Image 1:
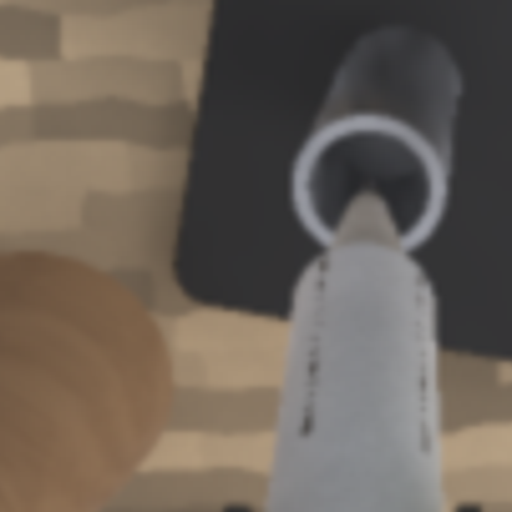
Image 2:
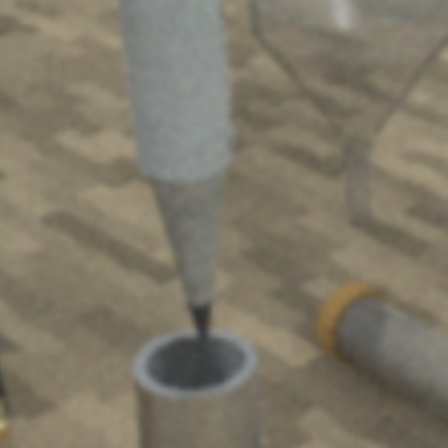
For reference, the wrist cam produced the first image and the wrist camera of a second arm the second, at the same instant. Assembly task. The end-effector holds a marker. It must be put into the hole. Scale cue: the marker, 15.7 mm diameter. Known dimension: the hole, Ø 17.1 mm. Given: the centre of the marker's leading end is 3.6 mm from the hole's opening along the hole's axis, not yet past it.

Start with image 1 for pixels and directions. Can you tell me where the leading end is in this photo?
[368, 183]

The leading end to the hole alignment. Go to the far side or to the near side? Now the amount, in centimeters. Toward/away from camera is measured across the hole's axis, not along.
far side, 0.2 cm

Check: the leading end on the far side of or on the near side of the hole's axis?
near side

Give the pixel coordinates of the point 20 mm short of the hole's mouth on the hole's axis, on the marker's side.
[355, 235]

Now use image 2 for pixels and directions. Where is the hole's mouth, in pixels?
[195, 362]

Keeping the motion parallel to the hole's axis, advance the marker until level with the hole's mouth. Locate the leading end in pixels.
[204, 358]

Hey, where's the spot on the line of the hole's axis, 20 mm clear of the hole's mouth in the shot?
[188, 259]

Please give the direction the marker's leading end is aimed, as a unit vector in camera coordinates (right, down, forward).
[0.02, 0.88, 0.48]

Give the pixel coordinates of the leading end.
[203, 340]

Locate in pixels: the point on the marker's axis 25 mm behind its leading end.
[191, 218]

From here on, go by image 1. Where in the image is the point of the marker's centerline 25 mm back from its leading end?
[365, 260]

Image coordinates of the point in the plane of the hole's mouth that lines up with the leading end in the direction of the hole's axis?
[371, 175]

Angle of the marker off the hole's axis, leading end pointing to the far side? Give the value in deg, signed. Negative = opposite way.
-4

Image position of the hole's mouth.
[369, 188]

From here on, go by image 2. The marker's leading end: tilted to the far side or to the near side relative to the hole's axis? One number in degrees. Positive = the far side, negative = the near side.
6

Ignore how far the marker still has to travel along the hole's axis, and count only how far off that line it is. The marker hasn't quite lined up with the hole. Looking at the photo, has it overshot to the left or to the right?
It has overshot to the right.

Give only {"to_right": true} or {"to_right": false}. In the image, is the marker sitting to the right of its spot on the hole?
{"to_right": true}
